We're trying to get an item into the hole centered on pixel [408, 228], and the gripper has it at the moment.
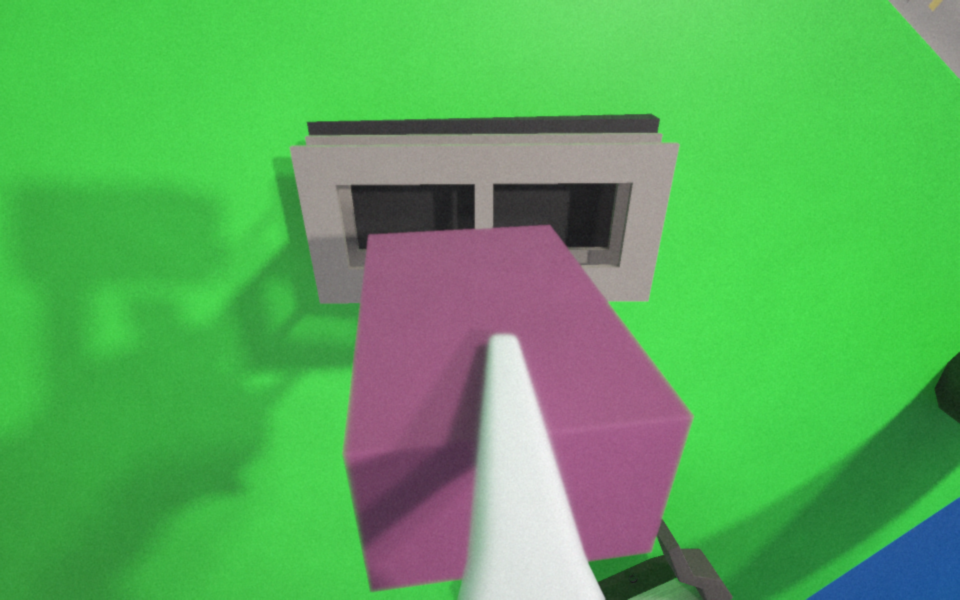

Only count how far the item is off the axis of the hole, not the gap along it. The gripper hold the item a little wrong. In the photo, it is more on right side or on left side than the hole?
Right side
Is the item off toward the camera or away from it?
toward
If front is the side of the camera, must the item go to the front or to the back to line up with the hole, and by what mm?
To the back, 7.1 mm.
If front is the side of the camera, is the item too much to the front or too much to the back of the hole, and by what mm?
Too much to the front, 7.1 mm.
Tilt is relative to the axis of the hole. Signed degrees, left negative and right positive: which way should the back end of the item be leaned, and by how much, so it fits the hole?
-8°
